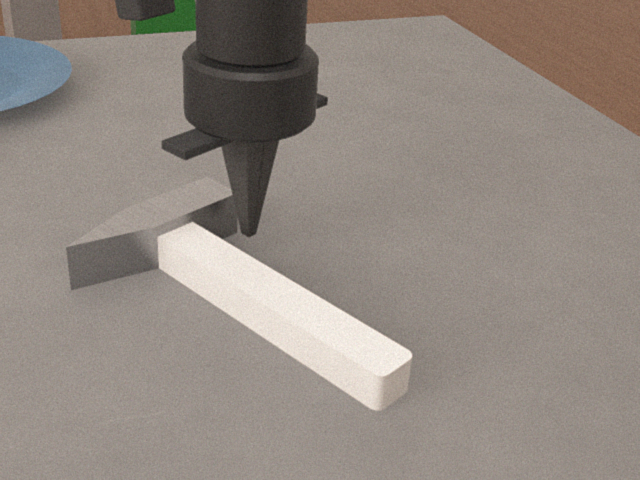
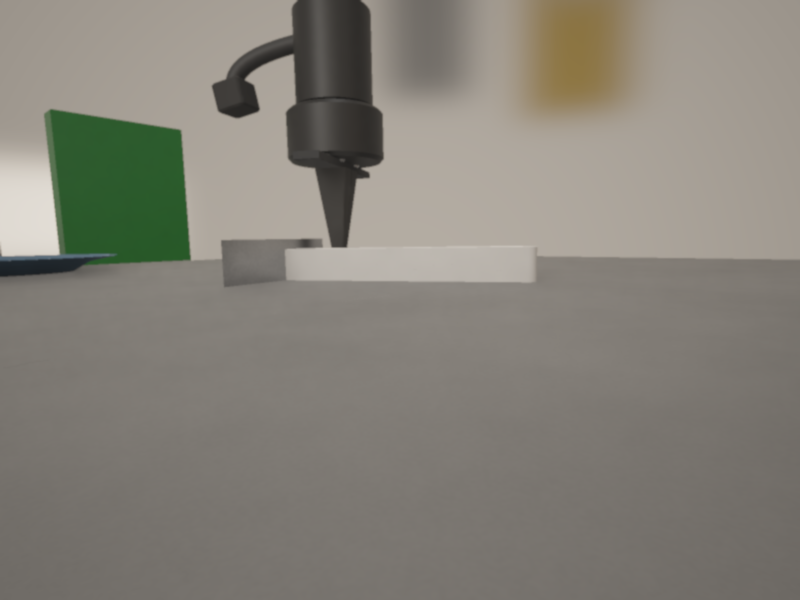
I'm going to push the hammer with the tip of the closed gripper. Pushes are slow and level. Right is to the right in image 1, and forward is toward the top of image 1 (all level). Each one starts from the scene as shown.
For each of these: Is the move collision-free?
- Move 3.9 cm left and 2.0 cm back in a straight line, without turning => No.
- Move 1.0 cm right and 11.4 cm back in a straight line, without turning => No.
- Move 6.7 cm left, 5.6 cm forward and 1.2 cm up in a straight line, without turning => No.
